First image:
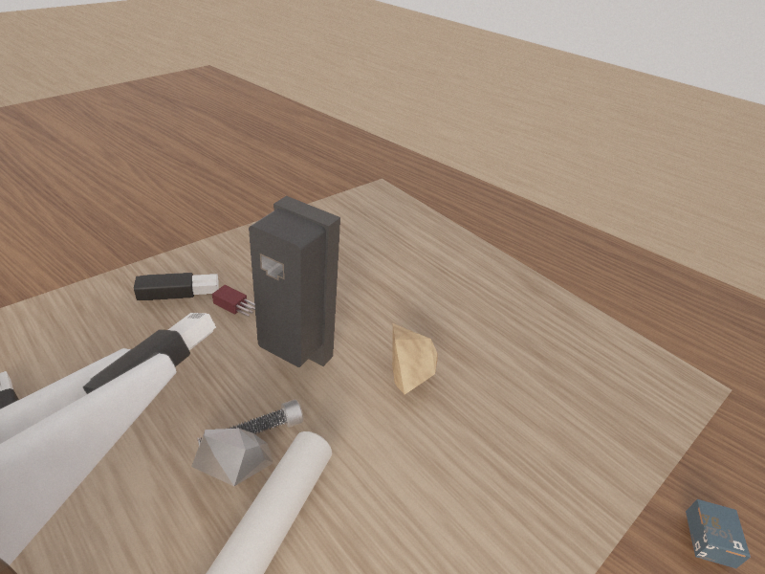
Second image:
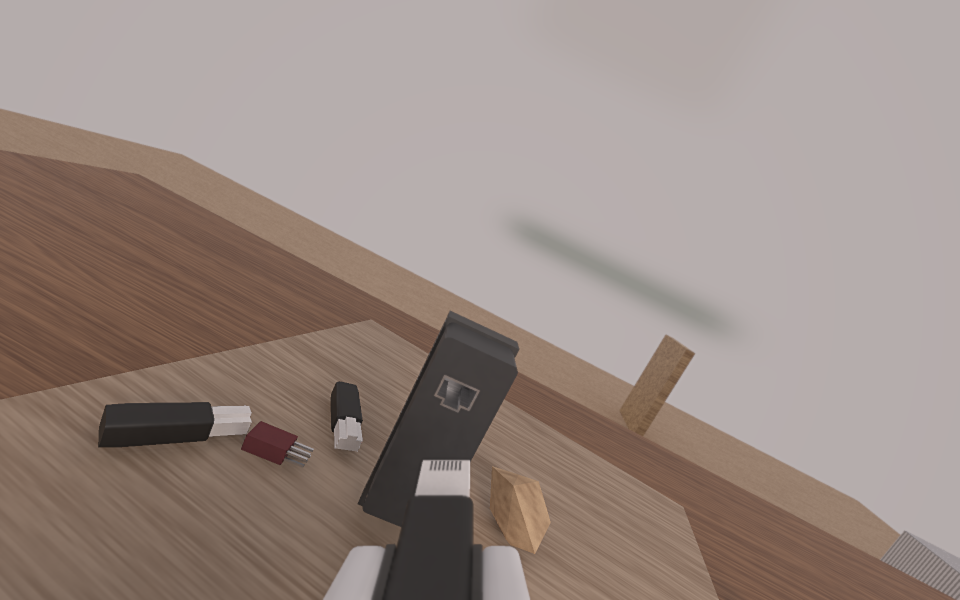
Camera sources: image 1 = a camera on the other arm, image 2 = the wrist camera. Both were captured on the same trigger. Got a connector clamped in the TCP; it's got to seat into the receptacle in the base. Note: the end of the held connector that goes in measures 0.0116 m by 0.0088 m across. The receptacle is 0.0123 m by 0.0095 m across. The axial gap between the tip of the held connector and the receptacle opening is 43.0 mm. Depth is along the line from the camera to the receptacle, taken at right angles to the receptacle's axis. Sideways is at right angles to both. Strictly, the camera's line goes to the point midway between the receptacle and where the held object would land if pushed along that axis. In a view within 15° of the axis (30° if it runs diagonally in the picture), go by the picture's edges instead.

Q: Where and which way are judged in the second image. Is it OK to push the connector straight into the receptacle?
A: No. Twist the connector 26° clockwise, as seen from its back end. Shift the connector 0.8 mm toward the viewer. Then push it straight in.

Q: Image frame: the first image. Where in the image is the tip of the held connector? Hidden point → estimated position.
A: (203, 319)

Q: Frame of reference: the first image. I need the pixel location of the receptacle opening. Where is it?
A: (272, 266)

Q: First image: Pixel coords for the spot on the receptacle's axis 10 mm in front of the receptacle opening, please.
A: (257, 277)

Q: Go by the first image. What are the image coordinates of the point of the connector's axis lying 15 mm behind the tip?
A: (175, 341)

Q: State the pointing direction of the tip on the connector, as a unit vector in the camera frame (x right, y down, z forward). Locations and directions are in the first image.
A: [0.50, -0.52, 0.69]

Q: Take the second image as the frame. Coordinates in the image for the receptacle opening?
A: (456, 393)

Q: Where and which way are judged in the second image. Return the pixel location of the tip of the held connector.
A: (446, 471)

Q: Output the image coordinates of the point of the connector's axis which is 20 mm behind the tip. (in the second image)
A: (438, 535)

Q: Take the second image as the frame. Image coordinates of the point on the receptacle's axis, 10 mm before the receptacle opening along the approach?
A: (455, 406)

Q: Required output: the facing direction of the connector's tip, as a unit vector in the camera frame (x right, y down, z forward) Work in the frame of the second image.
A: [0.00, -0.22, 0.97]

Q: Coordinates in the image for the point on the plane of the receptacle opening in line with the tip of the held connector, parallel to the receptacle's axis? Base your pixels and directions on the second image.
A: (456, 395)

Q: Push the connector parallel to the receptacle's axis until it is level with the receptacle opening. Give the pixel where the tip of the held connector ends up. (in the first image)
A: (272, 268)

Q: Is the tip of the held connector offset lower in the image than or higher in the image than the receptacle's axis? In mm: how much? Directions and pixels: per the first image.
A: lower, 0.6 mm

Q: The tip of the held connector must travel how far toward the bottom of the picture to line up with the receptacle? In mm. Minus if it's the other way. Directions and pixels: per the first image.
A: -0.6
